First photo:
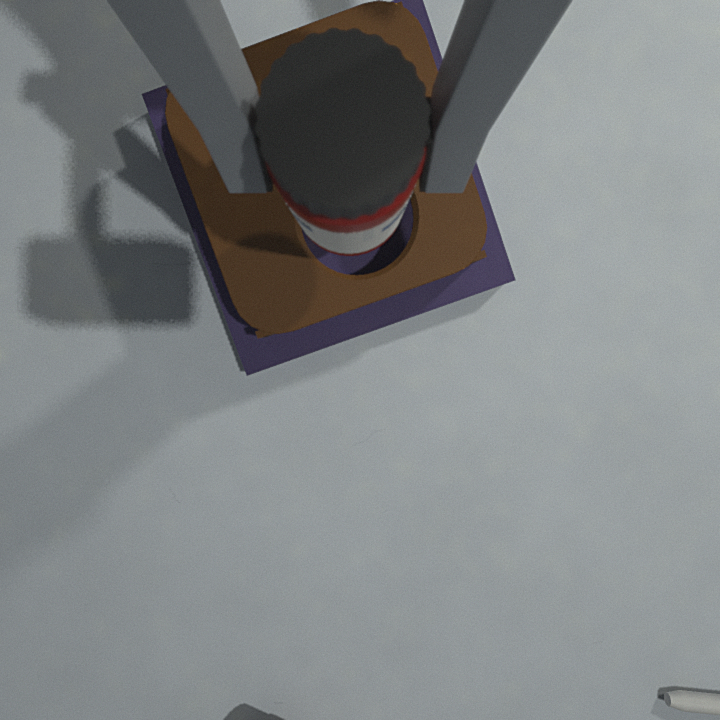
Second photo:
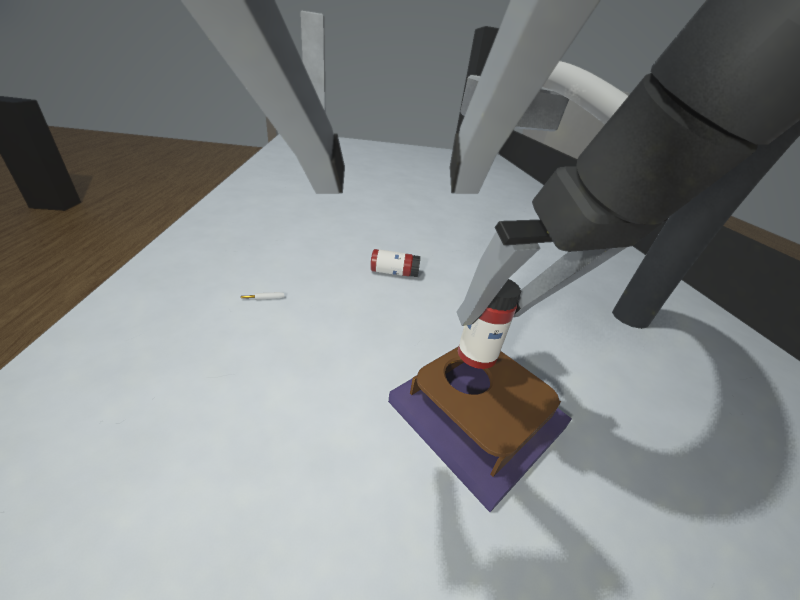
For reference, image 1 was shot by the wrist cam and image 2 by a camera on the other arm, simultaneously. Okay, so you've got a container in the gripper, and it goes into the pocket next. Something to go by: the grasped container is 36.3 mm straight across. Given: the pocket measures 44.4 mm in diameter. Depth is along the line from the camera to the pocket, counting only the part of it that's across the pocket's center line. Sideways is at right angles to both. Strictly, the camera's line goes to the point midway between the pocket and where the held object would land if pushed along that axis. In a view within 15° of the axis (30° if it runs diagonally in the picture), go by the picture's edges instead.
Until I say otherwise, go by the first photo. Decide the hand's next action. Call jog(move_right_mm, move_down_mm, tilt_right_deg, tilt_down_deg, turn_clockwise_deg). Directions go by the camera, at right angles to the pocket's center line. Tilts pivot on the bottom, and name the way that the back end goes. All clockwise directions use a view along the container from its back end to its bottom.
jog(2.5, 0.1, 0, 0, 0)
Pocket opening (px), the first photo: [356, 217]
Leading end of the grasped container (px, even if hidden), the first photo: [349, 202]
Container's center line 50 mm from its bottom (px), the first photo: [345, 159]
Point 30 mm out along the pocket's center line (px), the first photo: [356, 199]
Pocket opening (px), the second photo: [468, 374]
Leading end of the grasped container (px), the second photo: [476, 355]
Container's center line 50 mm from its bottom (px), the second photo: [490, 312]
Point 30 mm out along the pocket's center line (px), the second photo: [475, 352]
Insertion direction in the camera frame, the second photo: [-0.12, 0.82, 0.56]
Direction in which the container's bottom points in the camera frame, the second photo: [-0.12, 0.82, 0.56]
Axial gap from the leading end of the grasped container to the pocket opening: 25 mm
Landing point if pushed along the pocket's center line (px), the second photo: [470, 374]
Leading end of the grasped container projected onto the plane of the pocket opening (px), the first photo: [350, 216]
